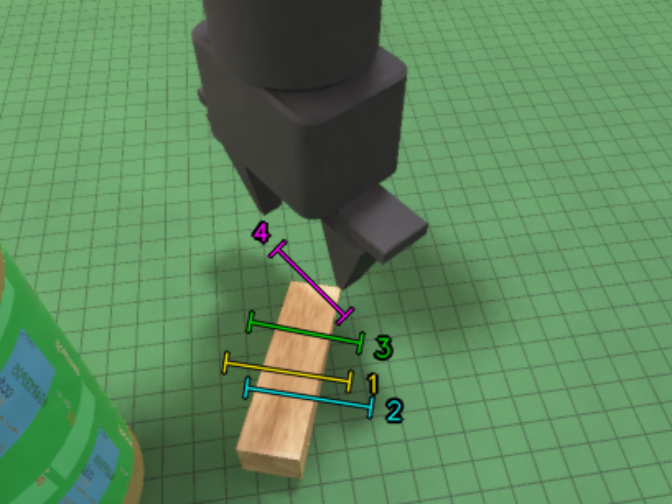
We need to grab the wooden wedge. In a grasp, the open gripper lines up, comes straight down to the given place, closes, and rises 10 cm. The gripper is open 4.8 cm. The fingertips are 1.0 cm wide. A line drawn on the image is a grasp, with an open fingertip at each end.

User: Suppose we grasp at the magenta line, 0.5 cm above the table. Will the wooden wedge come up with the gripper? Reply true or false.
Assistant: false
